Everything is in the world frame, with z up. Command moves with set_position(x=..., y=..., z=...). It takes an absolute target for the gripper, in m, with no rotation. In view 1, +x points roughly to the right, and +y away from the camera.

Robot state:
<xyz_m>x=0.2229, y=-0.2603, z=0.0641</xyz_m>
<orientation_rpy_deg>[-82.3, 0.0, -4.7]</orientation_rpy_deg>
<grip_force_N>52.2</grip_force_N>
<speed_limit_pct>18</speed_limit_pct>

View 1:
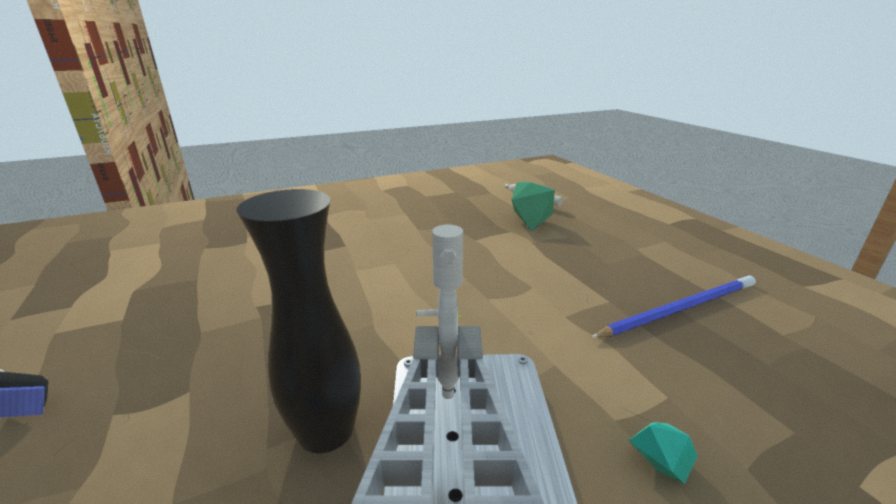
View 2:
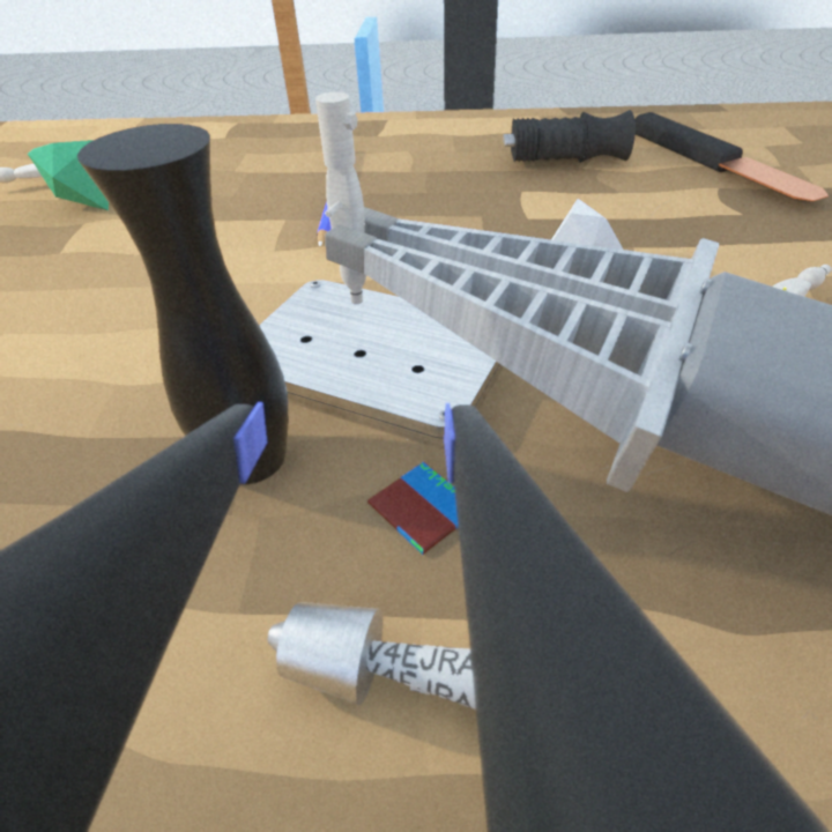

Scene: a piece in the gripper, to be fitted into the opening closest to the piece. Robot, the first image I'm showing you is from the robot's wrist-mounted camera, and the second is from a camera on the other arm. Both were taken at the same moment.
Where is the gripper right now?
x=0.2229, y=-0.2603, z=0.0641

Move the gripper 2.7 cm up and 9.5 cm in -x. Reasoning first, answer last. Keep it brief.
Now at x=0.2229, y=-0.2603, z=0.0641
Move by x=-0.0950, y=0.0000, z=0.0270
x: 0.2229 - 0.0950 = 0.1279
y: -0.2603 + 0.0000 = -0.2603
z: 0.0641 + 0.0270 = 0.0911
So: set_position(x=0.1279, y=-0.2603, z=0.0911)
